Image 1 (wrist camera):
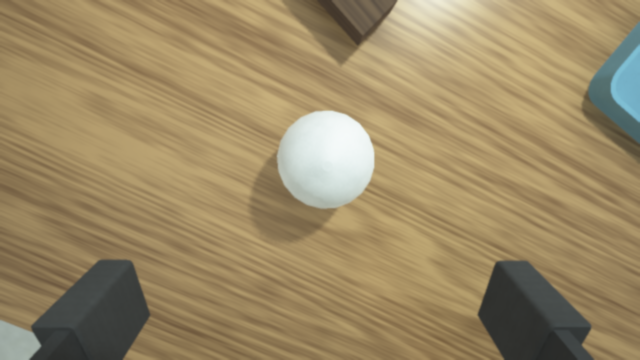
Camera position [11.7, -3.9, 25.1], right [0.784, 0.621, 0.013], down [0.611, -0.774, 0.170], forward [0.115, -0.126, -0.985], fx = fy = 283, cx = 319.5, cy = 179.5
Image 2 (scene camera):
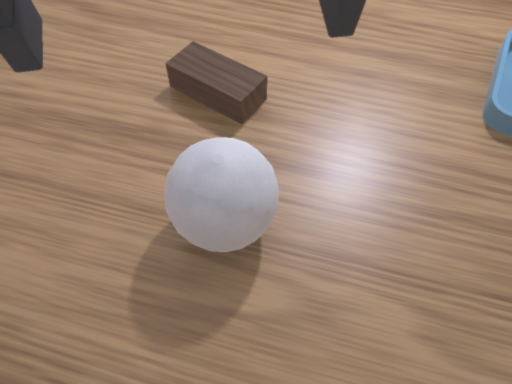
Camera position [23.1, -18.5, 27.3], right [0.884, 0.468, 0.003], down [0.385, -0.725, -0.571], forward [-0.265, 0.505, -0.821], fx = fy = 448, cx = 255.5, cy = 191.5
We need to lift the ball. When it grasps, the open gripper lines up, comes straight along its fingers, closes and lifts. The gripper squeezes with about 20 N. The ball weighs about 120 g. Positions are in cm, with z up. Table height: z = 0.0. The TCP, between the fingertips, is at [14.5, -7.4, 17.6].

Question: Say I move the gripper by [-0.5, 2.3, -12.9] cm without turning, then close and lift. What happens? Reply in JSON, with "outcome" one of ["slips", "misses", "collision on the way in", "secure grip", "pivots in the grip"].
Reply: {"outcome": "secure grip"}
